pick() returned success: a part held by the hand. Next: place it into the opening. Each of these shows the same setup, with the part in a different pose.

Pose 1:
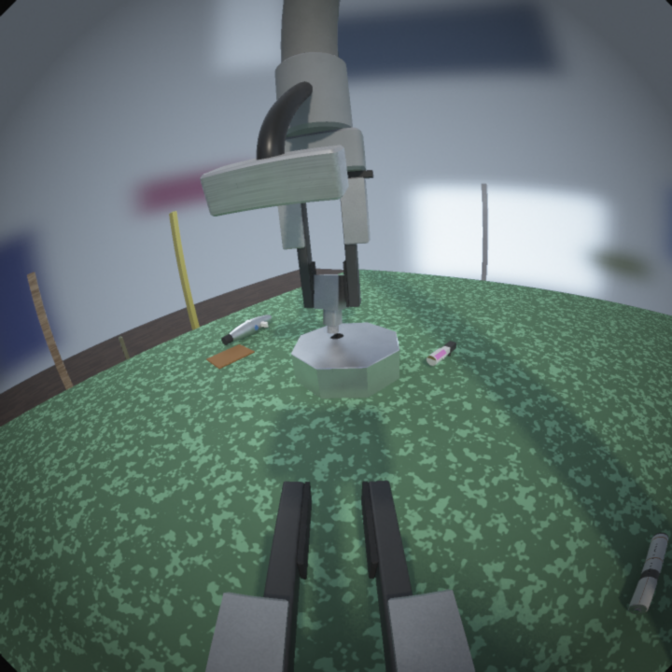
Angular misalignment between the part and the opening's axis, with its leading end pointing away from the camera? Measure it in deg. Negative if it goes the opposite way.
-9.9
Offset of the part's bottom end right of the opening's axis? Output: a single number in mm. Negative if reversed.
-3
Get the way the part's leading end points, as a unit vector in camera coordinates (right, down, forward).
[-0.01, 0.97, 0.23]

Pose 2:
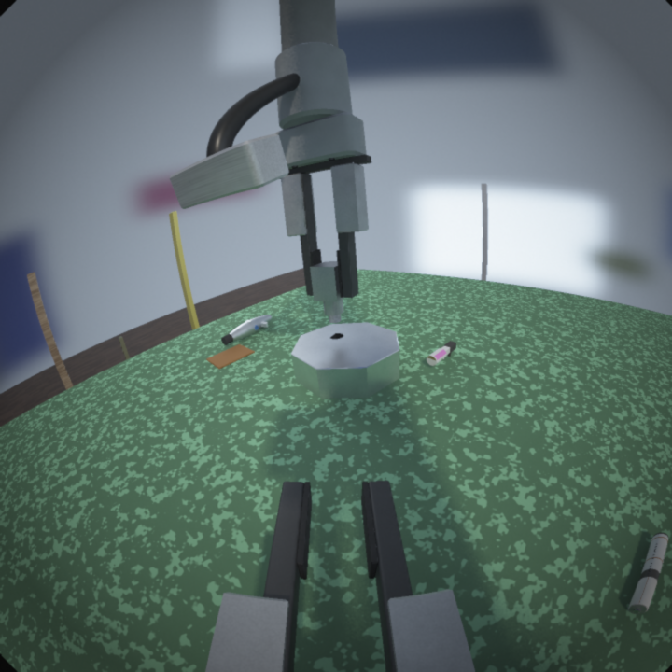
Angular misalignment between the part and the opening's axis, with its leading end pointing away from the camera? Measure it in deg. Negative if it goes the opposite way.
0.0
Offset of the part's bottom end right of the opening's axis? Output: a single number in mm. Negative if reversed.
0
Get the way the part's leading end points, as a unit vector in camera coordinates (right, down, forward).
[0.08, 0.91, 0.40]

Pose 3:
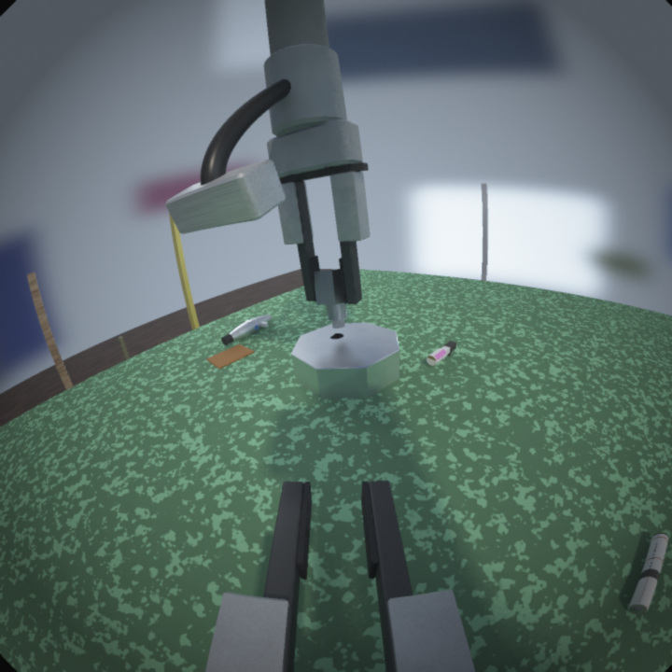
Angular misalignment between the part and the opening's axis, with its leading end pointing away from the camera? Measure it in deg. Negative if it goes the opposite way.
-11.8
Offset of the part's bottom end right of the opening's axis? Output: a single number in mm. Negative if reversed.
3
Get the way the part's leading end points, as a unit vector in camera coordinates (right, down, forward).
[0.11, 0.97, 0.20]

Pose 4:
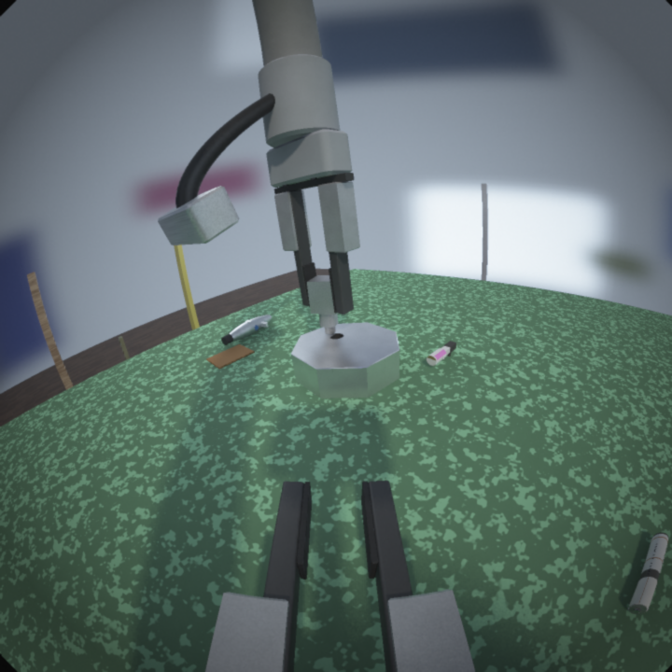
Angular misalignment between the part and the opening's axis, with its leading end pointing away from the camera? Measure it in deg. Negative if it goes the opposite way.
0.0
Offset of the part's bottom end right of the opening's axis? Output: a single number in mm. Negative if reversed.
-6
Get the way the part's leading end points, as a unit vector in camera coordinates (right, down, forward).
[0.08, 0.91, 0.40]

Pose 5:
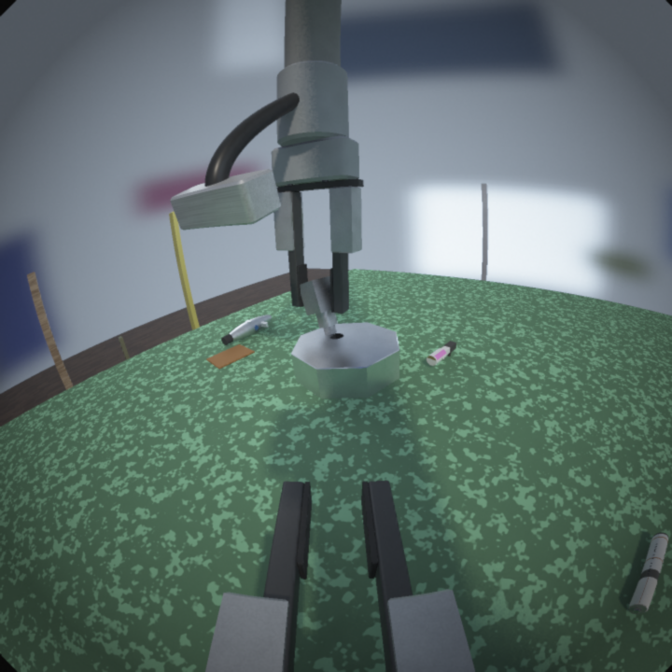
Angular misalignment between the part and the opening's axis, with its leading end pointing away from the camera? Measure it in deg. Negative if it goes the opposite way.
-14.0
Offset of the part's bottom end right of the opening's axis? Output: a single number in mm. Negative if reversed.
-5
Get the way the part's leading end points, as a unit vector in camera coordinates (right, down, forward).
[0.27, 0.95, 0.16]

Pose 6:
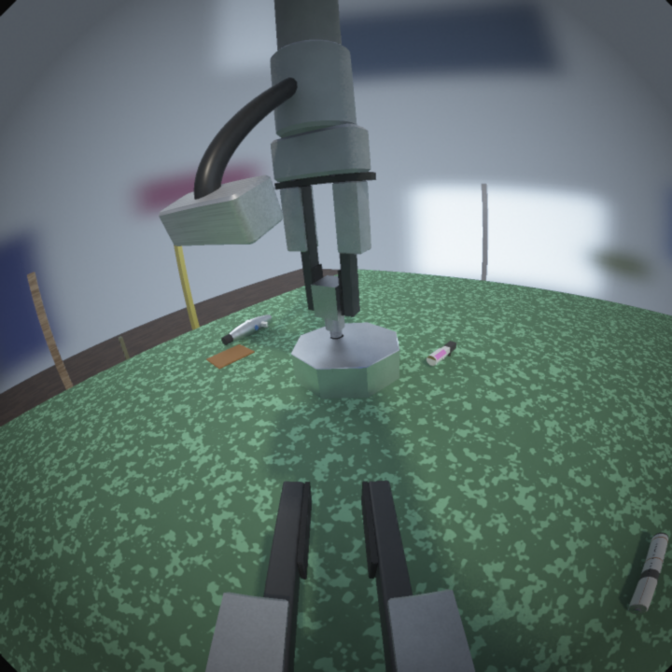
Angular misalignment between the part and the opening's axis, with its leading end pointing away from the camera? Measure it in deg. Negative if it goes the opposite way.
6.1
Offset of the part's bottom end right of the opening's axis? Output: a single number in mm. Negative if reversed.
0
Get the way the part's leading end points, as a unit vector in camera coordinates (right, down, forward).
[0.08, 0.87, 0.49]

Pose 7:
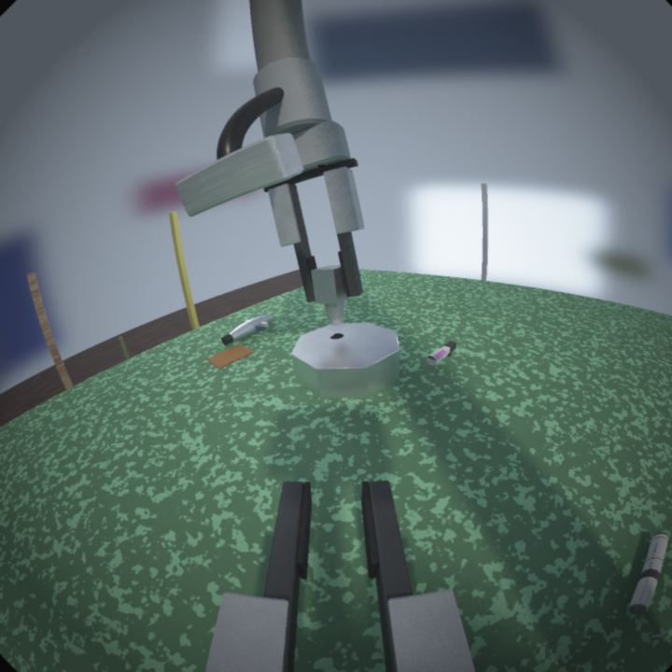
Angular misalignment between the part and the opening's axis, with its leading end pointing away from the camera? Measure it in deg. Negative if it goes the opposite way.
-3.6
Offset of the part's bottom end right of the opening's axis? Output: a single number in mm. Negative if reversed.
2
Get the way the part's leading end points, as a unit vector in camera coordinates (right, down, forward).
[0.11, 0.93, 0.34]

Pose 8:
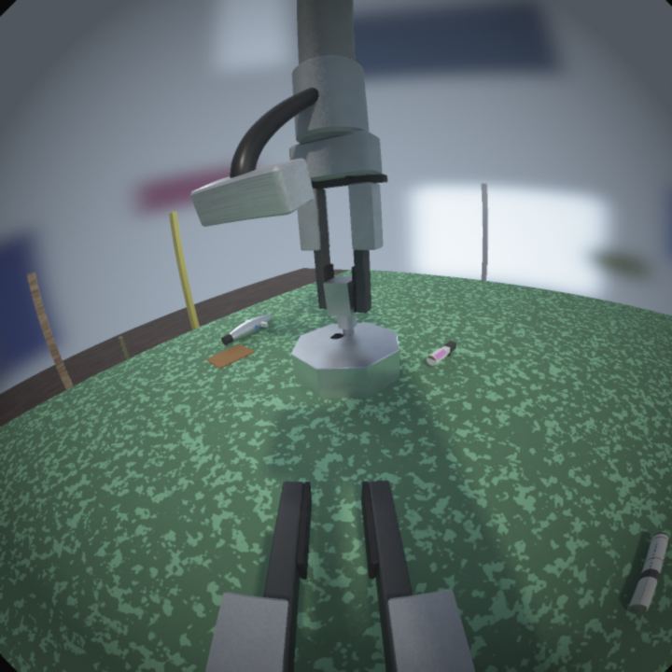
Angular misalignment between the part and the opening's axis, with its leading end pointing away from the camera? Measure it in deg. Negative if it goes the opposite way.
-0.2
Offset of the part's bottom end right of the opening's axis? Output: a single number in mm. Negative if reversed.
11
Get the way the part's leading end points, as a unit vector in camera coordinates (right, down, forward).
[0.12, 0.91, 0.39]
